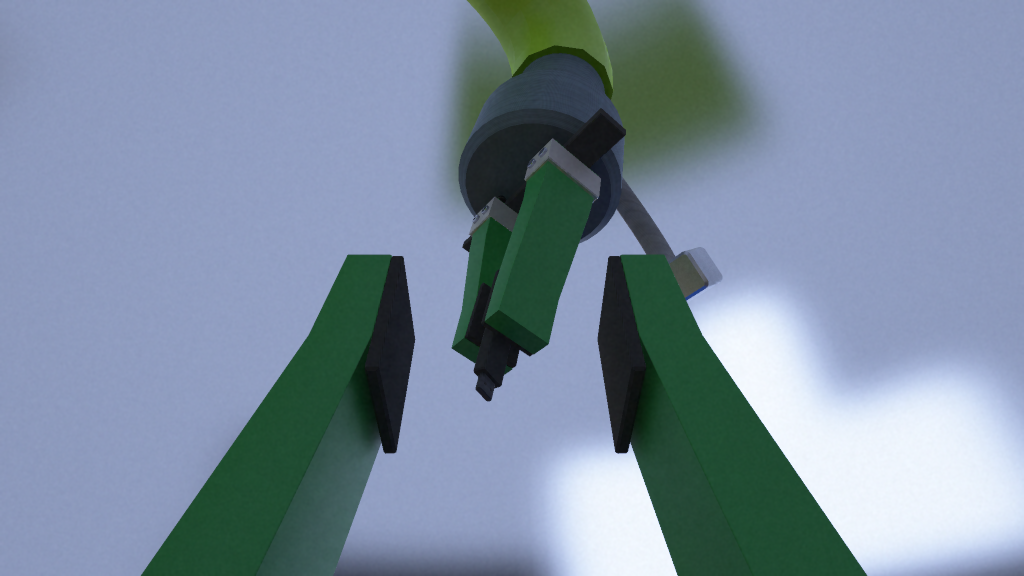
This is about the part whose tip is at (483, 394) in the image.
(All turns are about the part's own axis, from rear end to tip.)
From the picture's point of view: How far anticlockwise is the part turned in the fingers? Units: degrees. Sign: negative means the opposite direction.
-19
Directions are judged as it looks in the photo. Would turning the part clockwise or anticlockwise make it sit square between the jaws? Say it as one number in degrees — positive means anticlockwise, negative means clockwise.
19
